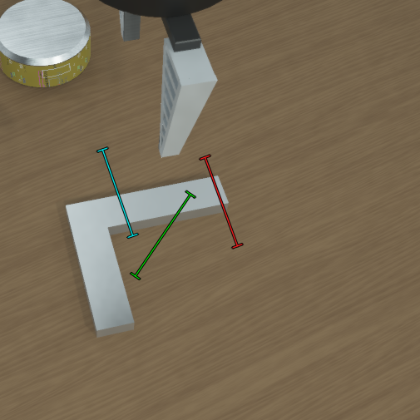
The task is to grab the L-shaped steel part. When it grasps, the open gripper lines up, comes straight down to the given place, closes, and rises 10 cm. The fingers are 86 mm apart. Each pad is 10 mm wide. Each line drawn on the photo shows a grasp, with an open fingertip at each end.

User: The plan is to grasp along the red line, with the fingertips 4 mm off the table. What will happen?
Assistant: It swings in the fingers, since they grip too far from its center of mass.
